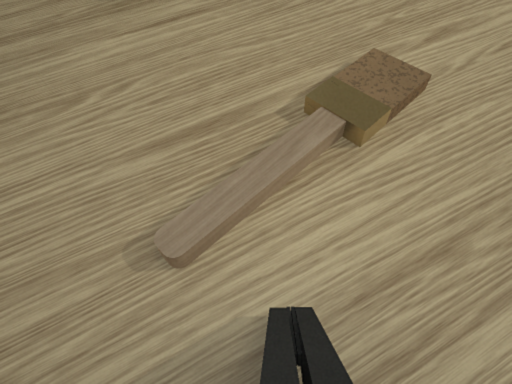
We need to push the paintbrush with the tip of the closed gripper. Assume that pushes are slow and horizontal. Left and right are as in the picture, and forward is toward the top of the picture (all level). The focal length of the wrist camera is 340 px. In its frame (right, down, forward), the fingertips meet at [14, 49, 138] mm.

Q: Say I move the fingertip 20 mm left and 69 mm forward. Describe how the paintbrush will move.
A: It slides, and turns clockwise by about 10° (seen from above).

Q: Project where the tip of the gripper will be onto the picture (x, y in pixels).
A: [244, 177]

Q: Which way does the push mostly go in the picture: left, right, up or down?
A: up

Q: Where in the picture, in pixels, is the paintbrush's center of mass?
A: [325, 126]
